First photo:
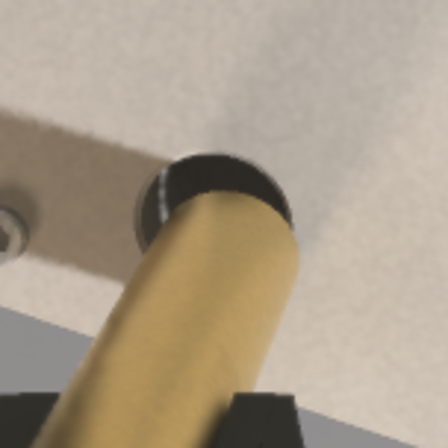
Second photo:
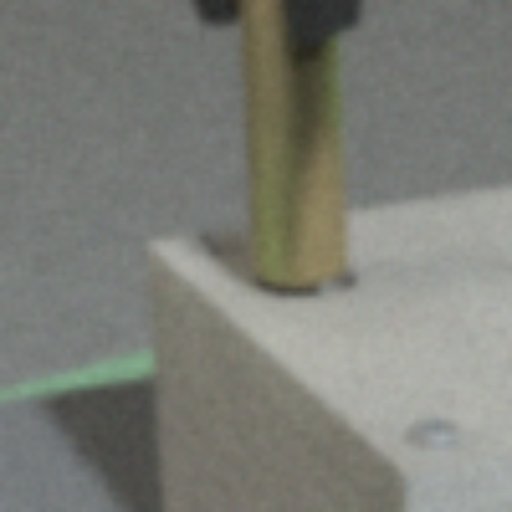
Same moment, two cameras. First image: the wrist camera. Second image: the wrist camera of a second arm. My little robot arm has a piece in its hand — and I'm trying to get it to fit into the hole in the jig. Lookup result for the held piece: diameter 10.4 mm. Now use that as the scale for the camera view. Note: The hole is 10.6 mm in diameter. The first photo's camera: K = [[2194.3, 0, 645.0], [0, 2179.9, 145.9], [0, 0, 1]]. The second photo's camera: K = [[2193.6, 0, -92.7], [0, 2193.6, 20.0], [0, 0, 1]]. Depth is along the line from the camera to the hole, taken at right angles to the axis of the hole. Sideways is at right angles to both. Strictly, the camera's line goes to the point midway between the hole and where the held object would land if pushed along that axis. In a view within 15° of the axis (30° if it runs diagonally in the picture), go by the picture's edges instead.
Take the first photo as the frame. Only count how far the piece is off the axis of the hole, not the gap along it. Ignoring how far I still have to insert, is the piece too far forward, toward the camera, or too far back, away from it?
It's too far back.

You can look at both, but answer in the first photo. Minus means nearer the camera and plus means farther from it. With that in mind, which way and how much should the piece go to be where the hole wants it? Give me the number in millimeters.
-0.9 mm

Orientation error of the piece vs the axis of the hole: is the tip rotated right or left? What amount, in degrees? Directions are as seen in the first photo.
Left, 1°
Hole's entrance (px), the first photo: (213, 224)
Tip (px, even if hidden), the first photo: (228, 256)
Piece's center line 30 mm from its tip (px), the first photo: (141, 433)
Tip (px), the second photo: (300, 271)
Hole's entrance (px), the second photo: (305, 279)
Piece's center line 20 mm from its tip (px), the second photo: (292, 92)
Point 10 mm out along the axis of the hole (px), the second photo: (300, 191)
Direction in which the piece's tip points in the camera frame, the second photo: [0.08, 0.97, 0.22]
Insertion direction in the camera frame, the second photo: [0.09, 0.97, 0.21]
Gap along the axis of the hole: 1.7 mm
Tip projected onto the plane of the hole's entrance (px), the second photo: (301, 286)
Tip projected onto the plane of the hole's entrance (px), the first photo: (233, 247)
